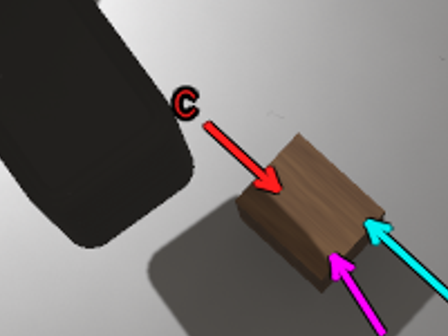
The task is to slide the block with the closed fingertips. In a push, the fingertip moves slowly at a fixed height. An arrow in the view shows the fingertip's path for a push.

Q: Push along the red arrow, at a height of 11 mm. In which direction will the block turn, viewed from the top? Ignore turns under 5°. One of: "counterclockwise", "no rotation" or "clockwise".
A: no rotation
